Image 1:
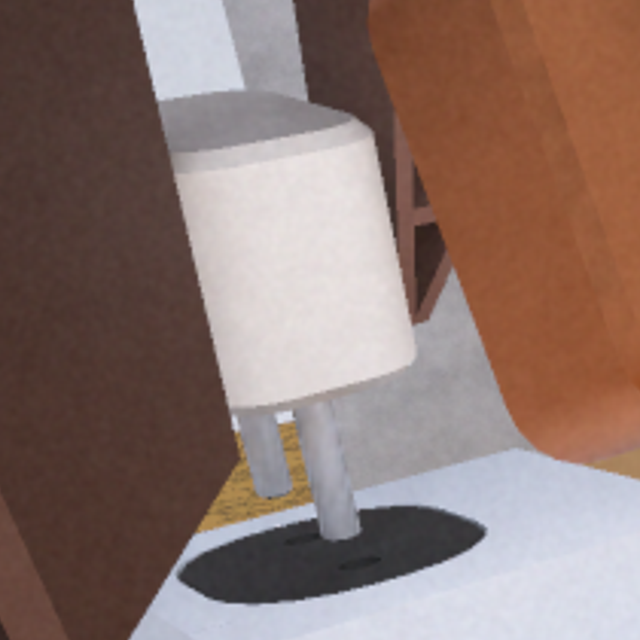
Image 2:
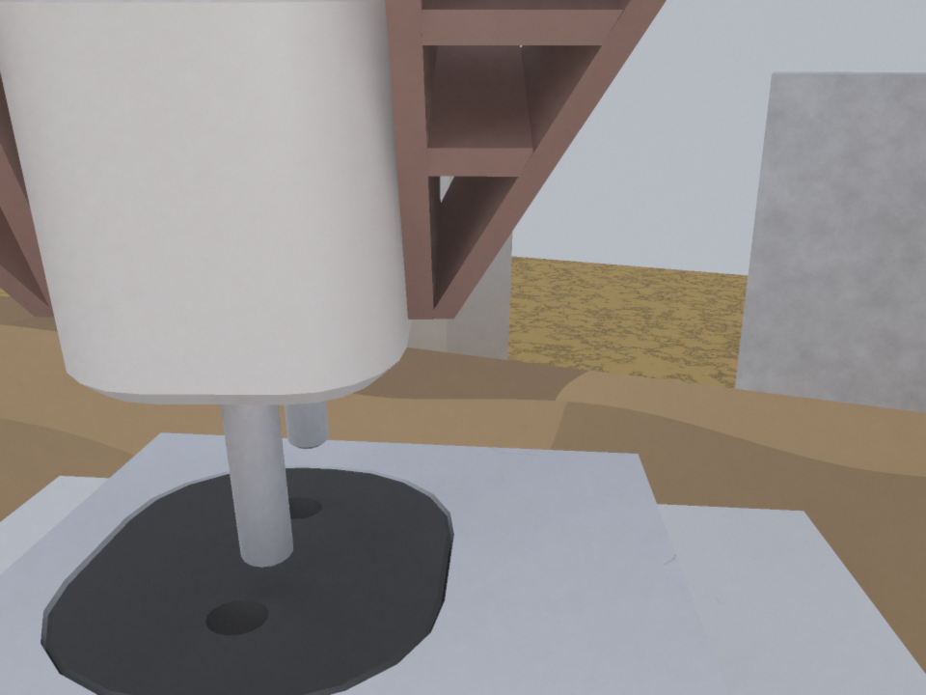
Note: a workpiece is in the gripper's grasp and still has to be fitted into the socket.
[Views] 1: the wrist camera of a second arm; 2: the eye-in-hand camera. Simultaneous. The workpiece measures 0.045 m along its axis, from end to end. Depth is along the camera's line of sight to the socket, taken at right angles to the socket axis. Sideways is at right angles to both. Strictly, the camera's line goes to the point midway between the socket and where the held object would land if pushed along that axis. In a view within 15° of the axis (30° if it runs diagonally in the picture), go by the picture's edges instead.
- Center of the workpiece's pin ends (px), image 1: (307, 514)
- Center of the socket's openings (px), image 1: (330, 550)
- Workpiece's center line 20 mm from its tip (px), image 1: (268, 351)
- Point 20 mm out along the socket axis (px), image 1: (284, 381)
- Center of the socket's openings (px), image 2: (271, 555)
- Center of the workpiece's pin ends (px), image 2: (290, 491)
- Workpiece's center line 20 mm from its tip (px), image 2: (270, 296)
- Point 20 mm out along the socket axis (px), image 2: (262, 341)
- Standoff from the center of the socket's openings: 3.5 mm
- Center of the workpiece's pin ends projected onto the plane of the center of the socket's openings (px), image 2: (291, 524)
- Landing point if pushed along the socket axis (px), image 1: (315, 542)
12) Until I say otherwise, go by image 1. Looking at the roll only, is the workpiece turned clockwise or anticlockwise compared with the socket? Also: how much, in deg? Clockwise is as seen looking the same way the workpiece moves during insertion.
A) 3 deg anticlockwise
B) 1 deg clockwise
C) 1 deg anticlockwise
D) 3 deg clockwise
A
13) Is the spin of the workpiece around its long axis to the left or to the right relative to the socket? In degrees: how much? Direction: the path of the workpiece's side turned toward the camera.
Right, 3 deg
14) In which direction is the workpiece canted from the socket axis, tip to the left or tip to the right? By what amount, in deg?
Left, 2 deg
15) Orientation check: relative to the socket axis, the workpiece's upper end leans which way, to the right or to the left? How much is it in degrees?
Right, 2 deg
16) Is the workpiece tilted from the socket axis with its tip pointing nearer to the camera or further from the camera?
Further
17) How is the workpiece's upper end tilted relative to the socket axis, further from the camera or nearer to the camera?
Nearer
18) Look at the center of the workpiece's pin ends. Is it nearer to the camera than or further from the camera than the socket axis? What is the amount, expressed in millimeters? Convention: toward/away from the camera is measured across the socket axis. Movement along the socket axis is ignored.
Further, 5.9 mm
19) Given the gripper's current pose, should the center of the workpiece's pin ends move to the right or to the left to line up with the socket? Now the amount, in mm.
Right, 1.4 mm
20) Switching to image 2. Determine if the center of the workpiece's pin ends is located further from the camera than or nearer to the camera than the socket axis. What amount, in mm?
Further, 5.7 mm
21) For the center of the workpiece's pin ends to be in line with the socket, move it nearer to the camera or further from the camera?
Nearer
